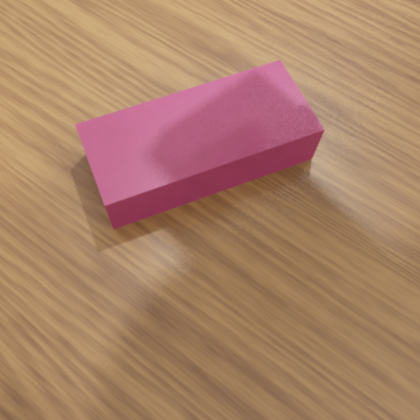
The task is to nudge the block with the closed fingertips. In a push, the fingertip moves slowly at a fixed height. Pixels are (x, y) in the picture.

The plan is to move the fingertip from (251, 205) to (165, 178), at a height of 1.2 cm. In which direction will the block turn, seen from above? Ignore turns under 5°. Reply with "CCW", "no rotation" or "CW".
CW
